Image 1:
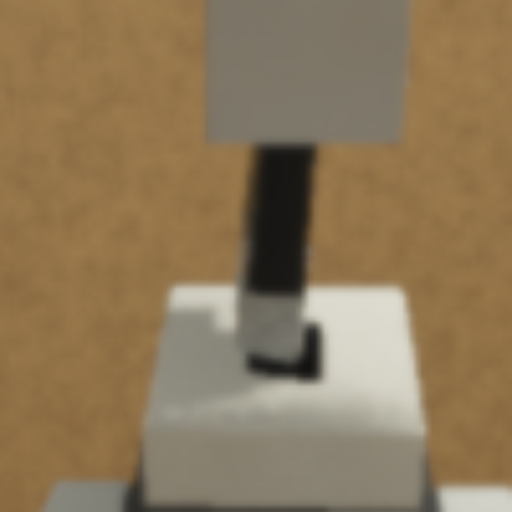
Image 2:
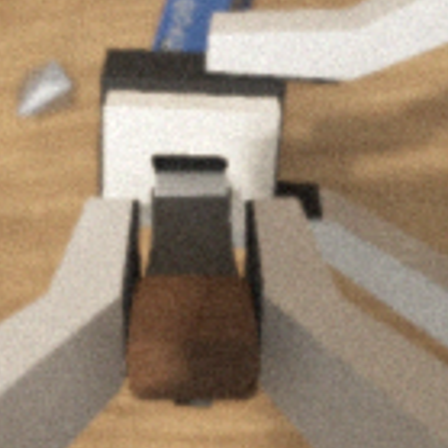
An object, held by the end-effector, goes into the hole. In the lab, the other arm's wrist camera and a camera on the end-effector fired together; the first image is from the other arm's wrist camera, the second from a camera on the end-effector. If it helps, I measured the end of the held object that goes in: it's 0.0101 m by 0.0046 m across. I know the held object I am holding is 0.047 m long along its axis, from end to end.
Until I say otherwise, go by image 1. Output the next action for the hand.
Tilt the object's back end 4.1° left, pivoting on its leading end. Roll it 3.4° clockwise, as seen from its back end. Shift the object 1.5 mm right. Then guide it straight in.
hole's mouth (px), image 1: (285, 350)
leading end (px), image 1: (265, 331)
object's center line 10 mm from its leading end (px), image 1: (277, 204)
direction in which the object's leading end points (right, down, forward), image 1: [-0.06, 0.88, 0.47]
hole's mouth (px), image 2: (188, 172)
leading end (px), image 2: (190, 186)
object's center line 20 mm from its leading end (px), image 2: (191, 248)
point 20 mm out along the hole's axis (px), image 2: (188, 242)
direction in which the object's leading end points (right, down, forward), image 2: [0.05, -0.34, 0.94]
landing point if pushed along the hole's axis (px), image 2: (190, 181)
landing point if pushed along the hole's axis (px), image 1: (265, 351)
